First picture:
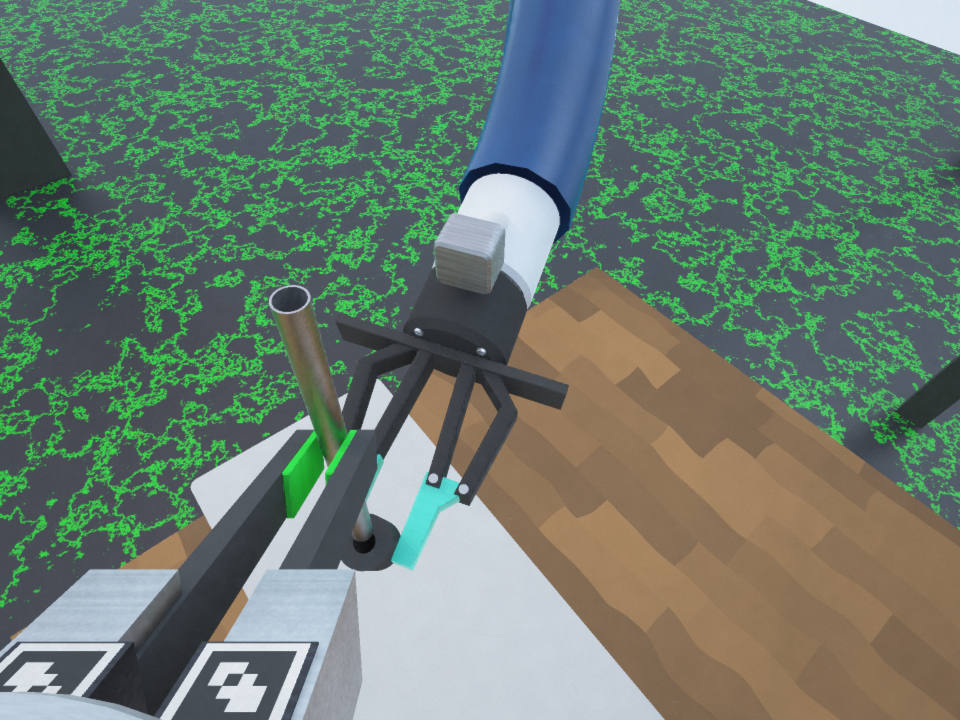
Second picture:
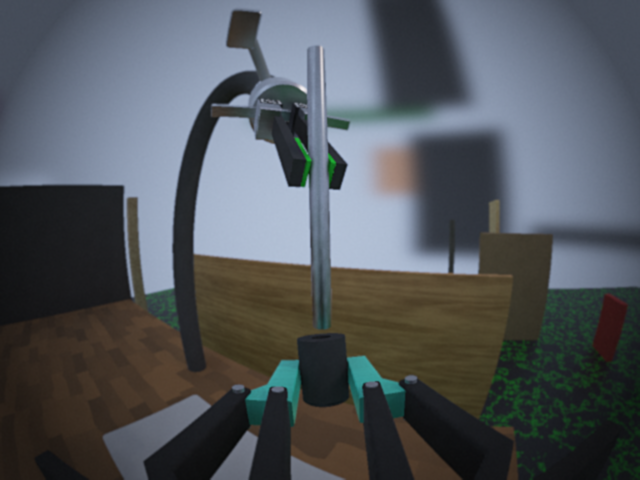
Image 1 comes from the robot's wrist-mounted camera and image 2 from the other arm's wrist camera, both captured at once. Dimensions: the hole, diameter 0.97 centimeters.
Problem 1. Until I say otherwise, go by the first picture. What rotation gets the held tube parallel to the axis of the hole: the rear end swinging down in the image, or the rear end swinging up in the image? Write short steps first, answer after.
Tip at (362, 531)
50 mm back along its center line: (345, 476)
If it were straight, that would be at (332, 521)
The difference has a component of 45.8 px up in the image
At about 3.02 px/mm, that's 45.8 / 3.02 = 15.2 mm
Its rear end leans asin(15.2 / 50) = 18° that way, so its tip points down in the image
Answer: down

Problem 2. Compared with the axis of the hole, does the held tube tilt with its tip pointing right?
no

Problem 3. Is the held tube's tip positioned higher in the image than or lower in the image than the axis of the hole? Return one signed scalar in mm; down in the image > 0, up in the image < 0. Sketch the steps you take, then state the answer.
Tip at (362, 531), hole at (364, 541)
Gap along the axis ≈ 6.2 mm
Pushed straight in, it lands at (365, 532)
Its miss has a component of 9.7 px up in the image
Scale that way ≈ 2.46 px/mm
Offset = 9.7 / 2.46 = 3.9 mm
Answer: -3.9

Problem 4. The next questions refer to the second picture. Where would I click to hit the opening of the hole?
(320, 337)

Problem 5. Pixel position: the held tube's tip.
(322, 325)

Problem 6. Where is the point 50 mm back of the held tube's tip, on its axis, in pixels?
(319, 218)

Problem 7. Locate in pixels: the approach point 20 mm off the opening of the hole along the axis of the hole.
(317, 297)

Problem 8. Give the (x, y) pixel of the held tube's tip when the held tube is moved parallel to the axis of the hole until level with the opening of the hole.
(323, 338)
